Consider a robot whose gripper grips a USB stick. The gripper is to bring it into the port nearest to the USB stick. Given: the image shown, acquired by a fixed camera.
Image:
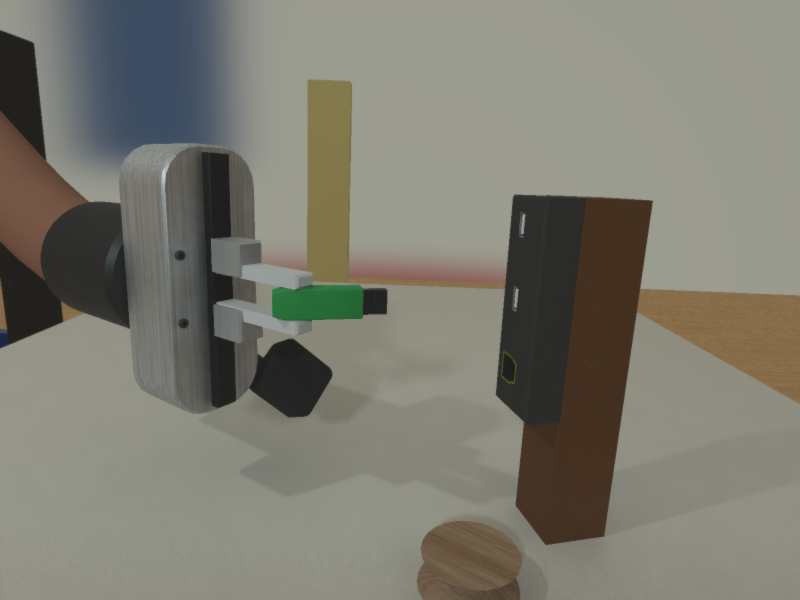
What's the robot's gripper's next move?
It's lined up and straight, so slide it straight in.

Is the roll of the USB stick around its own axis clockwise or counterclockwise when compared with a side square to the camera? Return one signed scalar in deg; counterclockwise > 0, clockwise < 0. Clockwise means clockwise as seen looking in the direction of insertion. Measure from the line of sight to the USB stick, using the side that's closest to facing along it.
-13

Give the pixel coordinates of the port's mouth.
(515, 298)

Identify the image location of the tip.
(386, 301)

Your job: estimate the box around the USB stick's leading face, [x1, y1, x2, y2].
[384, 287, 387, 314]

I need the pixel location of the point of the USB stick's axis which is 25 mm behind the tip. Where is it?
(334, 302)

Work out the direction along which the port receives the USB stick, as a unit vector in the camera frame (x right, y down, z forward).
[0.97, -0.02, 0.25]

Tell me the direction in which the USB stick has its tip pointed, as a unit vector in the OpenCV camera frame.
[0.97, -0.02, 0.24]

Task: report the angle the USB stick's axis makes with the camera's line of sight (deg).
77

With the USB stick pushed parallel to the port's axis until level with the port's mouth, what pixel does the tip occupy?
(515, 299)

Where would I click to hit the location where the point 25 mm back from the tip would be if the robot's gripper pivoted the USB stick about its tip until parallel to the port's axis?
(334, 302)

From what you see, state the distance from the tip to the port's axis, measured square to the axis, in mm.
0

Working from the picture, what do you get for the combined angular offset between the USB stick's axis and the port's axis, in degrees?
0
